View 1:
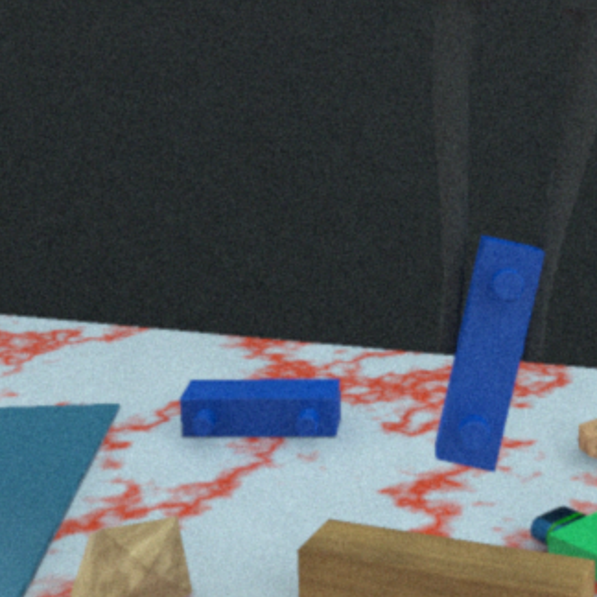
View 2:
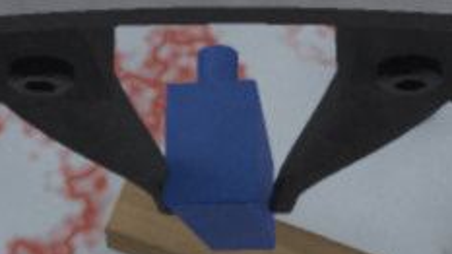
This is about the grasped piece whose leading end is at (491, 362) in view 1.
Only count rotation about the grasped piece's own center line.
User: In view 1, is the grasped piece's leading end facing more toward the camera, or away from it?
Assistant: toward
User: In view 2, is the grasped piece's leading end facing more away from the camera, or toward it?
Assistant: away
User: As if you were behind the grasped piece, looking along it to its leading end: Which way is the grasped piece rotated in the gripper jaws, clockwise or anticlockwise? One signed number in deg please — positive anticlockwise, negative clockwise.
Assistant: 7
